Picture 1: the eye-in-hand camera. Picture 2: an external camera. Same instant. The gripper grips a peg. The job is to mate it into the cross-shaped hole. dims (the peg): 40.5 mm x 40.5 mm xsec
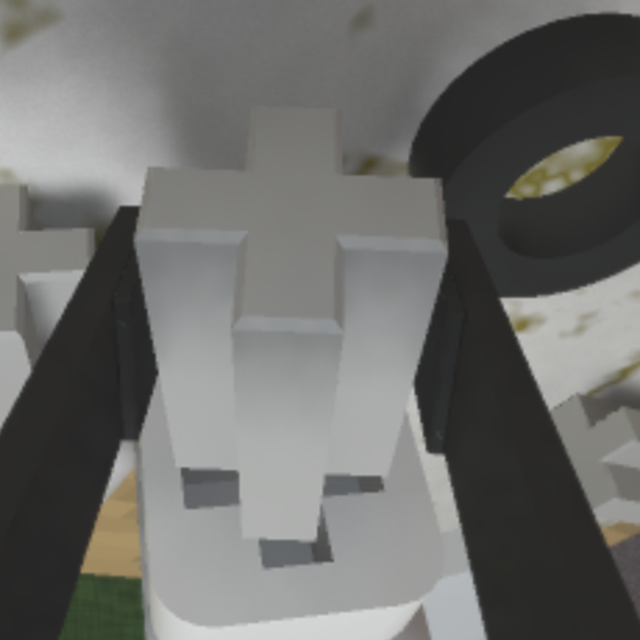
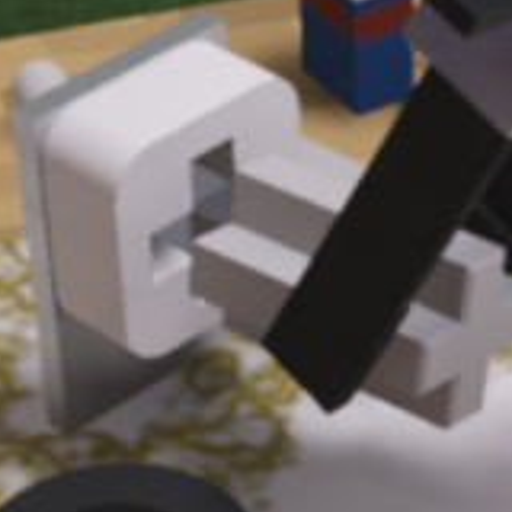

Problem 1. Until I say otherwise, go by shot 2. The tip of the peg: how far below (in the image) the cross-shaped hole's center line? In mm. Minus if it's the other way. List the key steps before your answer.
Tip at [243, 239], cross-shaped hole at [216, 222]
Gap along the axis ≈ 8.5 mm
Pushed straight in, it lands at [218, 225]
Its miss has a component of 1.9 px down in the image
Scale that way ≈ 4.3 px/mm
Offset = 1.9 / 4.3 = 0.4 mm
=> 0.4
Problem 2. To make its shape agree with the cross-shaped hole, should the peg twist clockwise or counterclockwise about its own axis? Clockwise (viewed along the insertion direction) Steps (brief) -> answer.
Across its tip, its midline runs from [237, 312] to [250, 164]
Matched to the cross-shaped hole, that would run from [247, 306] to [239, 170]
So it's rolled about 11° clockwise
=> Counterclockwise
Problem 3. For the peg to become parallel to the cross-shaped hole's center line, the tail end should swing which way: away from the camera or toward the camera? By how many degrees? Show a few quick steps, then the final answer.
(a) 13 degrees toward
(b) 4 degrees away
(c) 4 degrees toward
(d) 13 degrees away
Tip at [243, 239]
50 mm back along its center line: [415, 314]
If it were straight, that would be at [400, 326]
The difference has a component of 8.8 px away from the camera
At about 2.51 px/mm, that's 8.8 / 2.51 = 3.5 mm
Its tail end leans asin(3.5 / 50) = 4° that way, so its tip points toward the camera
=> c
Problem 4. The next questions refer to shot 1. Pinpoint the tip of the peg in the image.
[282, 443]
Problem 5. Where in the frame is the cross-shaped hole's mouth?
[281, 469]
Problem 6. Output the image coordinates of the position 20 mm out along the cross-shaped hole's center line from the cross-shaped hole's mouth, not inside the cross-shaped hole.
[294, 419]
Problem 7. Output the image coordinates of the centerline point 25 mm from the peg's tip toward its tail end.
[285, 375]
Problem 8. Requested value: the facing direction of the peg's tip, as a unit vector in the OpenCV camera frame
[-0.02, 0.58, 0.81]
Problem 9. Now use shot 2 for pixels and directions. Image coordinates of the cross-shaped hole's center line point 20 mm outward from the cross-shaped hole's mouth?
[276, 255]
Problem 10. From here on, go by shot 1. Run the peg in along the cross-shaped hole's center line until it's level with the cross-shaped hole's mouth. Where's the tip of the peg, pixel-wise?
[277, 464]
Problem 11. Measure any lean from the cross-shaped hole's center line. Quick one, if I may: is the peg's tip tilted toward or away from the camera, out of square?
Away
